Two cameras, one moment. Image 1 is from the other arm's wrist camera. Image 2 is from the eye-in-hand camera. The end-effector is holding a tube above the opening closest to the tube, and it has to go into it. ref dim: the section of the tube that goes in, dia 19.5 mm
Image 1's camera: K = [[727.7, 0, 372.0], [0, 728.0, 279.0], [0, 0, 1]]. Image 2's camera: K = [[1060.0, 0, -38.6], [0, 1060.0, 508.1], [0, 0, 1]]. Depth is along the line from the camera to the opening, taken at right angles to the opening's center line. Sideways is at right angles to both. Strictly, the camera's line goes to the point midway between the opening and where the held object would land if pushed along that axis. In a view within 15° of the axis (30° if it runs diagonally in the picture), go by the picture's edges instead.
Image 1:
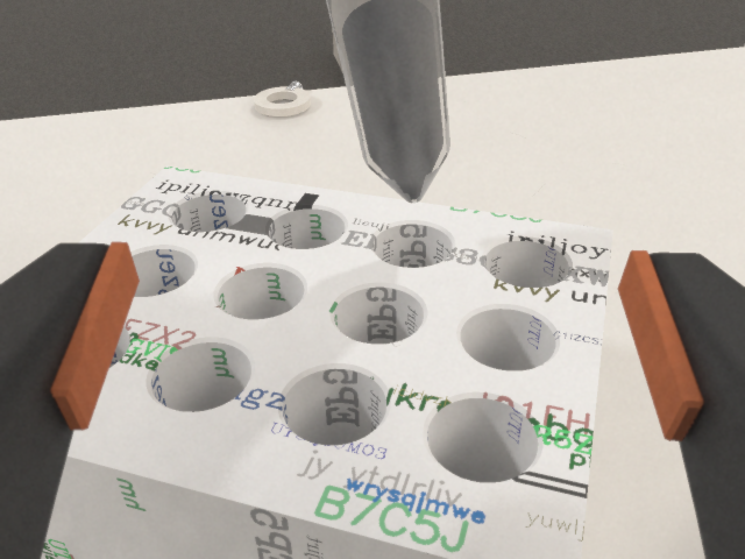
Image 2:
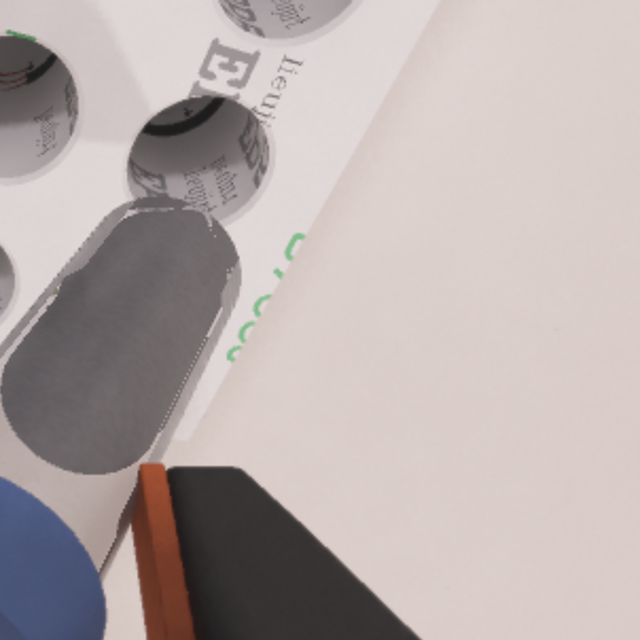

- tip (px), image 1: (413, 194)
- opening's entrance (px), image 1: (412, 242)
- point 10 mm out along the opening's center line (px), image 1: (413, 208)
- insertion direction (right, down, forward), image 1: [0.02, 0.80, 0.59]
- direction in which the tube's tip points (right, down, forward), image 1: [0.14, 0.52, 0.84]
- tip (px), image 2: (193, 222)
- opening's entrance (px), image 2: (198, 167)
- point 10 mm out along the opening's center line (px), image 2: (208, 201)
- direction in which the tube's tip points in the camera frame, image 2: [0.39, -0.56, 0.73]
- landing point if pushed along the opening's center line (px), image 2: (178, 167)
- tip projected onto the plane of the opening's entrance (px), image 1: (412, 248)
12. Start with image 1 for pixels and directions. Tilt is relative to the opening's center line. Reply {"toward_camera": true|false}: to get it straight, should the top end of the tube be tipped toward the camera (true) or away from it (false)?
{"toward_camera": false}
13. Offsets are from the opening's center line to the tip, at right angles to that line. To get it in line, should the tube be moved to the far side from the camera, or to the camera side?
To the far side from the camera, 3 mm.
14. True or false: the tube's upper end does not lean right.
true
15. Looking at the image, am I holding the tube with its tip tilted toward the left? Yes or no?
No
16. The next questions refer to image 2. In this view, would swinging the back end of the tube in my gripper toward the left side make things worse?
Yes
